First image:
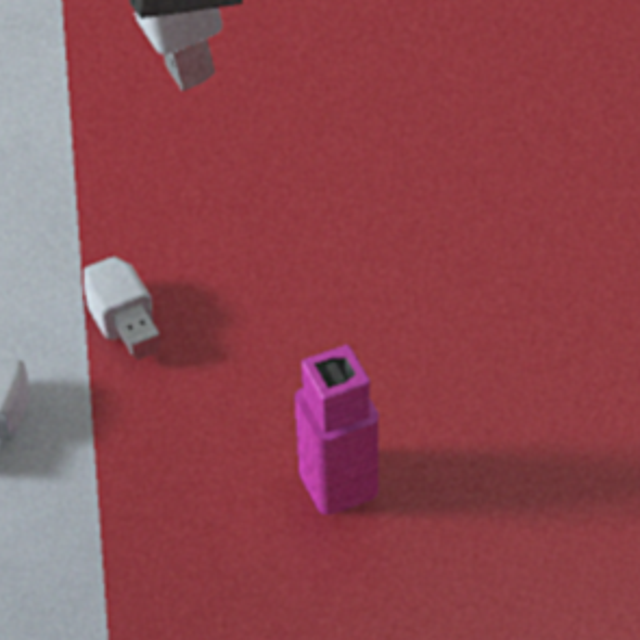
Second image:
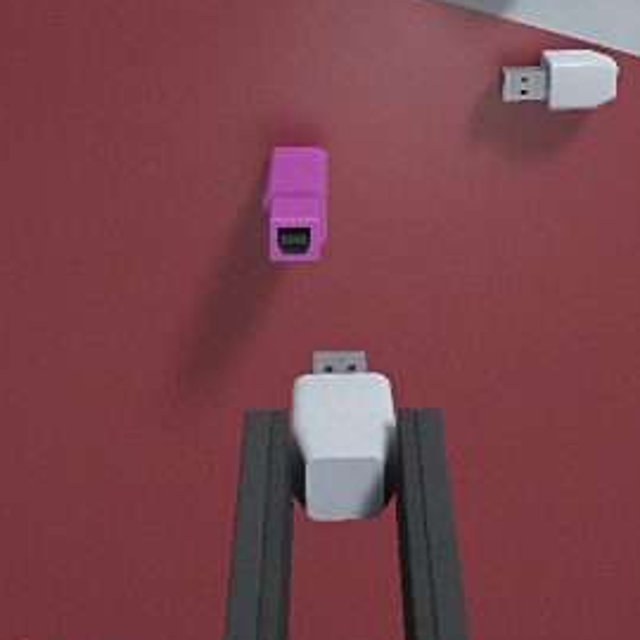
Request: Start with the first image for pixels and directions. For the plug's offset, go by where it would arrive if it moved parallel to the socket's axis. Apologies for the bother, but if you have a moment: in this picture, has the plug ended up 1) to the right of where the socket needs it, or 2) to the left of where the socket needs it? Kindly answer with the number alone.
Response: 2

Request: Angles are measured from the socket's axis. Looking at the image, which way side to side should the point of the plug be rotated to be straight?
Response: Left

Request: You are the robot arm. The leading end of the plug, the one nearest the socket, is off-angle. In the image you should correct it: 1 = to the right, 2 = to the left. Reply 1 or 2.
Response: 2

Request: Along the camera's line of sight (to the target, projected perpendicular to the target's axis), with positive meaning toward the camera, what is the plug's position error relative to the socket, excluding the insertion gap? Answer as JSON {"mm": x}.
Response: {"mm": -1.6}

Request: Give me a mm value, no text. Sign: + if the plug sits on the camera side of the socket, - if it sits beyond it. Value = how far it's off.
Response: -1.6

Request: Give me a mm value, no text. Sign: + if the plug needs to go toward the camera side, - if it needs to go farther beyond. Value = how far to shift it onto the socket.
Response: 1.6
